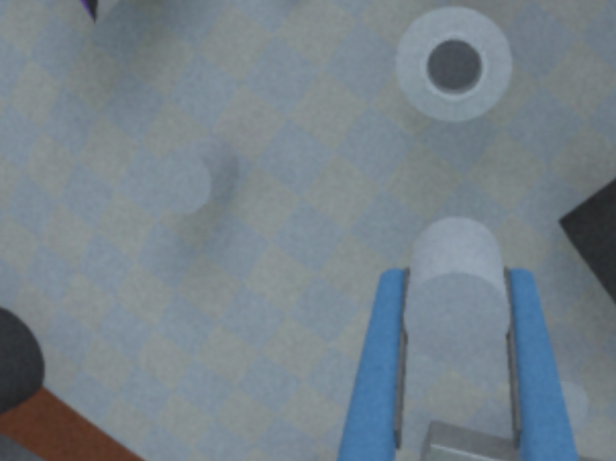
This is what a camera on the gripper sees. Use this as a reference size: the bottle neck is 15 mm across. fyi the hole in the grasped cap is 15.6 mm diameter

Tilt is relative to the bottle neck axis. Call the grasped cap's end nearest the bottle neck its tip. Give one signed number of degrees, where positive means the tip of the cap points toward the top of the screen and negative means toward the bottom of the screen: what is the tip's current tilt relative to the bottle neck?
5.6
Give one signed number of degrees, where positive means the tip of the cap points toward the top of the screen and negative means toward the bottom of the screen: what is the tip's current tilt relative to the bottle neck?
5.6
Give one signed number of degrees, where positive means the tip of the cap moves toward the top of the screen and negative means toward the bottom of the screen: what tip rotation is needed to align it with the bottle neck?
-5.6
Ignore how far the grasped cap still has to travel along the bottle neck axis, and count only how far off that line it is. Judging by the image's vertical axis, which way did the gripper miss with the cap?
Down
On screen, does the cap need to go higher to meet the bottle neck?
Yes
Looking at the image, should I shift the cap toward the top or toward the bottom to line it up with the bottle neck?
Shift it toward the top of the image.
